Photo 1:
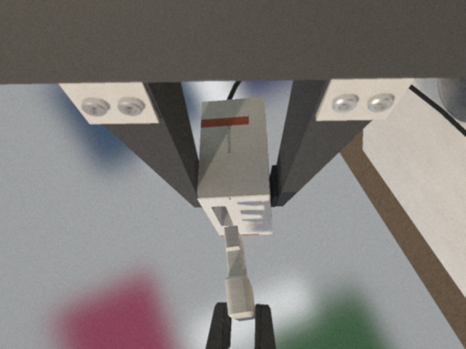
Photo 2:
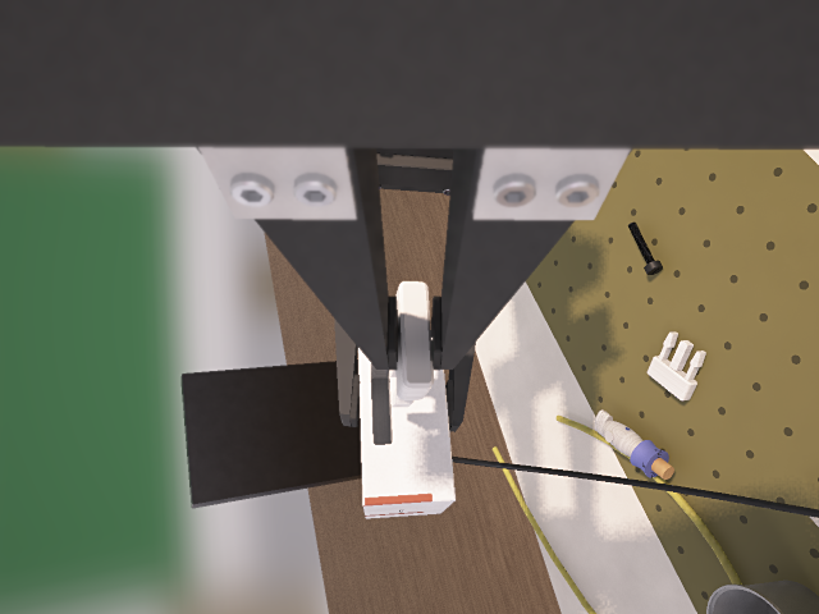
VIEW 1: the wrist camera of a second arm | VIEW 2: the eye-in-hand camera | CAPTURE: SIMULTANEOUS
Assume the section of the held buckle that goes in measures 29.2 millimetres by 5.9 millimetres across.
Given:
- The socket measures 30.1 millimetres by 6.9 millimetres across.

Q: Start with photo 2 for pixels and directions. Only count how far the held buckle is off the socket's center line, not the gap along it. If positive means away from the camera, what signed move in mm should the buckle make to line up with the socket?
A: -8.4 mm
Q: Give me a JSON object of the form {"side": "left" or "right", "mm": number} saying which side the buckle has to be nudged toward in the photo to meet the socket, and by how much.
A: {"side": "left", "mm": 5.2}
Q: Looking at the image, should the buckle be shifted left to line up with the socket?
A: Yes
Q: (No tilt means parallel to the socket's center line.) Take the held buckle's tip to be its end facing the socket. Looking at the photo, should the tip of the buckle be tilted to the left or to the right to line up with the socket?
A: To the right.
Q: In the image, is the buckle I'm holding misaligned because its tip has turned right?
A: No
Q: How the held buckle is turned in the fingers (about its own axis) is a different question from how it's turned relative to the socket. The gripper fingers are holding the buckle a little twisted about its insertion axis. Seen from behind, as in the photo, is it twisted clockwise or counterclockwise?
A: Counterclockwise
